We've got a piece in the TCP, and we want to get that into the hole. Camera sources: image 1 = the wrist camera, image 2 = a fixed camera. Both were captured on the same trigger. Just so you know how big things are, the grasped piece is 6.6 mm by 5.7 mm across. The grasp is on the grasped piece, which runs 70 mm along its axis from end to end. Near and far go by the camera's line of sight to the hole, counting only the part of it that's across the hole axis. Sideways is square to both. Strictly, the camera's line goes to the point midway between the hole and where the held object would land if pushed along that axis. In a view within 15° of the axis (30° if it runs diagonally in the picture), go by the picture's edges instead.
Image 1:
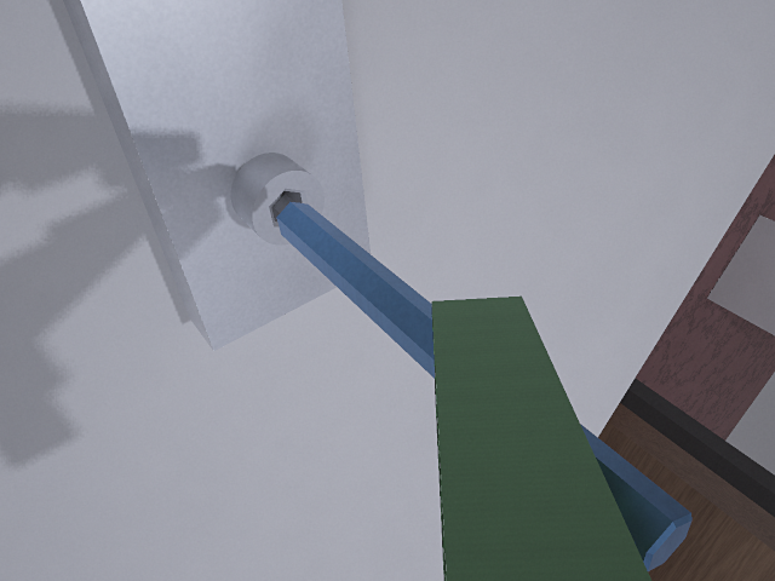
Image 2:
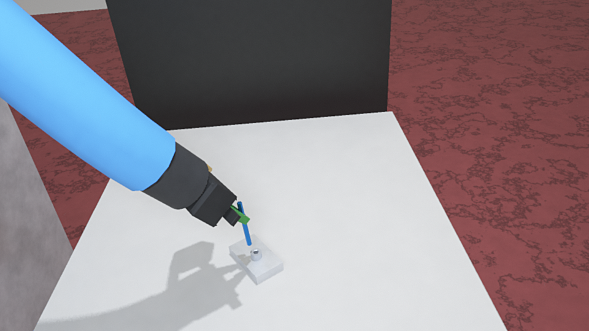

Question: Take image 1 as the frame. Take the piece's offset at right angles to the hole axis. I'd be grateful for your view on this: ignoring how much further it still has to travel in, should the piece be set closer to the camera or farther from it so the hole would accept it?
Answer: farther

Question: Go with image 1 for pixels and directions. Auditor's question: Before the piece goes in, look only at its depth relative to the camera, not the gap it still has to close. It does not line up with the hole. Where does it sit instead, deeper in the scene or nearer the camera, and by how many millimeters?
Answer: Nearer the camera, 7.6 mm

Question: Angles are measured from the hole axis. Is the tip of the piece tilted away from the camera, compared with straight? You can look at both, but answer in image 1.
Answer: Yes

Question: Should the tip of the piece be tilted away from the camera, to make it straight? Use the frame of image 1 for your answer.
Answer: No
